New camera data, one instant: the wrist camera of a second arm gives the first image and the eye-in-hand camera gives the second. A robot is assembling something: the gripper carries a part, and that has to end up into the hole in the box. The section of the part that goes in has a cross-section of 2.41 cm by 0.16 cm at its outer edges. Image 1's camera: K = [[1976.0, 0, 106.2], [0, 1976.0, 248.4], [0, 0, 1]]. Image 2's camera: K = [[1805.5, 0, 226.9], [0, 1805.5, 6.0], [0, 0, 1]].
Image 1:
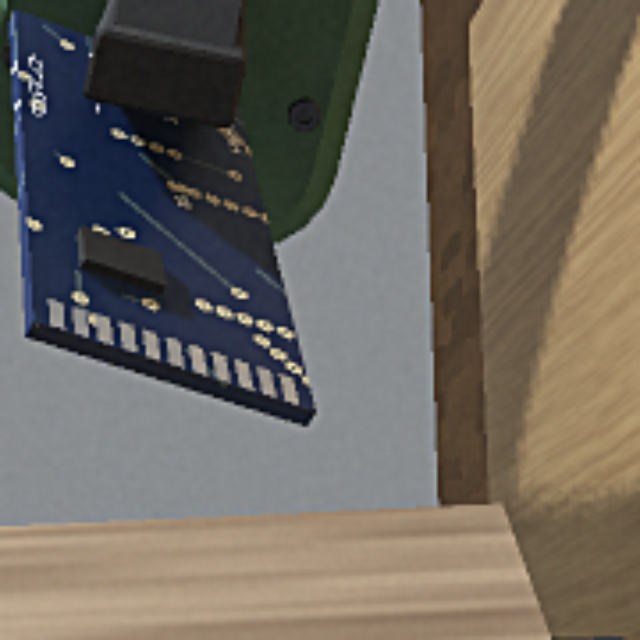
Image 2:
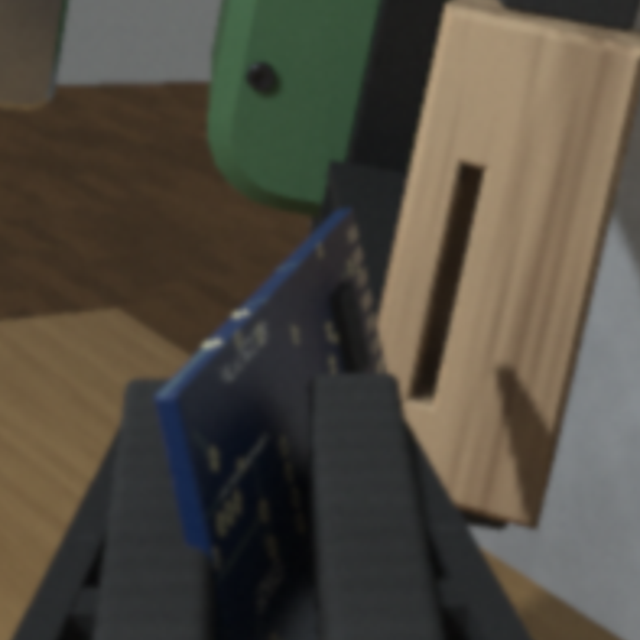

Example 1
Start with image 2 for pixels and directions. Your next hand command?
Turn the part 24 degrees clockwise, as seen from its tail end. Move the part 4.1 mm to the right. Then push it straight in.
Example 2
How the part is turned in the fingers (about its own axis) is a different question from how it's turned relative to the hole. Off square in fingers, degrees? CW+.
-11°
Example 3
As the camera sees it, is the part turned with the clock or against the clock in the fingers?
against
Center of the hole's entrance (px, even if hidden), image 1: [179, 576]
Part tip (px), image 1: [173, 377]
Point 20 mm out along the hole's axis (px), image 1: [155, 405]
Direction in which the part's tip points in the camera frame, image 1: [0.06, 0.53, -0.84]
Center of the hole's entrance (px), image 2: [446, 286]
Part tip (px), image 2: [372, 339]
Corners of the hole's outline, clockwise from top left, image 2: [461, 163], [485, 169], [432, 407], [408, 401]
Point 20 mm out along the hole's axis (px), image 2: [414, 342]
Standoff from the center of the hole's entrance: 18.3 mm
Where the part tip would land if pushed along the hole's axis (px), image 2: [405, 288]
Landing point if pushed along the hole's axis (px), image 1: [198, 533]
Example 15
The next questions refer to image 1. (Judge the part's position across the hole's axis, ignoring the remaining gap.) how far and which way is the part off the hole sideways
1.7 mm right
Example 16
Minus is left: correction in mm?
-1.7 mm
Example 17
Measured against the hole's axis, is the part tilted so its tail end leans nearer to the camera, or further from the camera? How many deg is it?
0 degrees
